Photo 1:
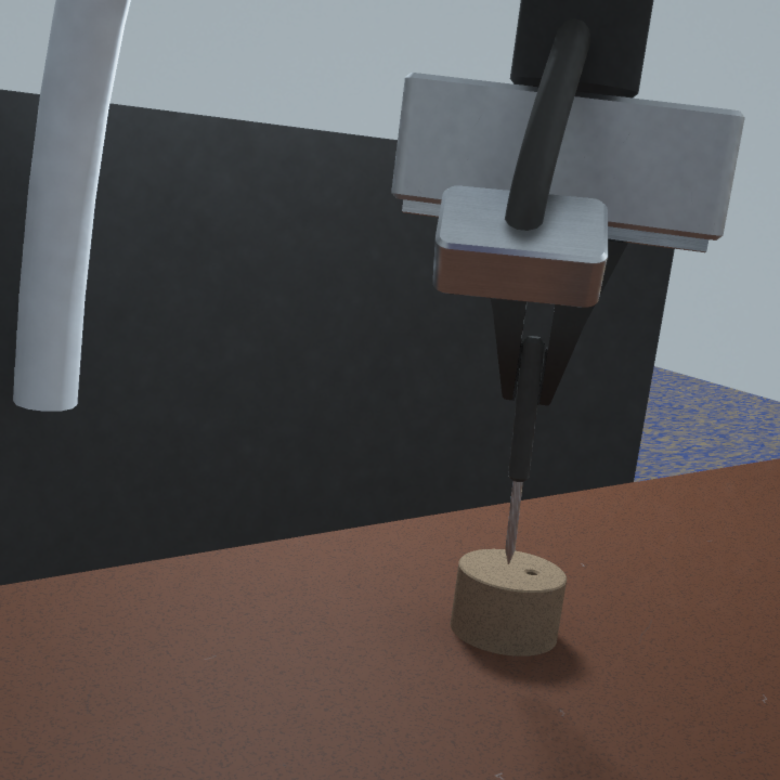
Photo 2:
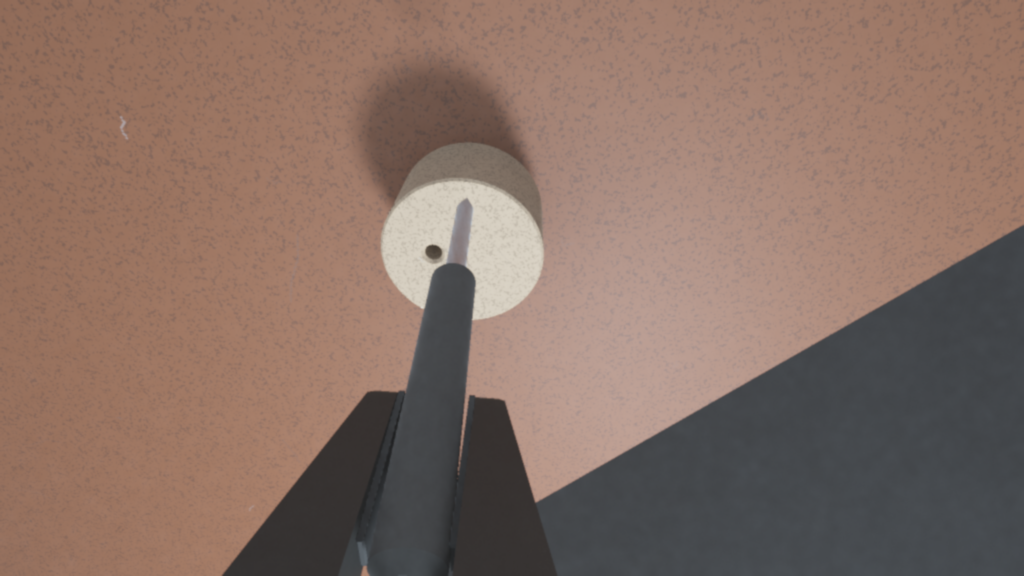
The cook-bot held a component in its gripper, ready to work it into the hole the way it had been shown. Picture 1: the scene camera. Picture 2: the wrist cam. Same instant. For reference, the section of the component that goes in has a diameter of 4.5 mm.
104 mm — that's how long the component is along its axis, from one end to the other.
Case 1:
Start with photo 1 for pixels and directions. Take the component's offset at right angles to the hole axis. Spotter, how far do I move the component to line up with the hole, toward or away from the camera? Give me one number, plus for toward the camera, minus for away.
-25 mm

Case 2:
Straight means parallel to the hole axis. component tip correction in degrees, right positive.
-2
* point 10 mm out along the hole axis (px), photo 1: [535, 552]
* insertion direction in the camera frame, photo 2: [0.03, -0.55, 0.83]
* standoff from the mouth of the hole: 1.1 cm
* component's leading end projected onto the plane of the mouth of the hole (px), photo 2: [470, 182]
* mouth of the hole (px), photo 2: [433, 253]
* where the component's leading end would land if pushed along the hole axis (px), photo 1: [504, 587]
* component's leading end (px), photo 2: [466, 198]
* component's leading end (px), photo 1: [508, 564]
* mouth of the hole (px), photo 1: [532, 572]
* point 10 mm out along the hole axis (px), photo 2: [428, 270]

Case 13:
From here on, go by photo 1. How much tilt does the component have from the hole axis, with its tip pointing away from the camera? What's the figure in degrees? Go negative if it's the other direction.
0
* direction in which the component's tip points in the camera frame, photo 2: [0.00, -0.56, 0.83]
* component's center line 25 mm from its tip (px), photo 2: [459, 243]
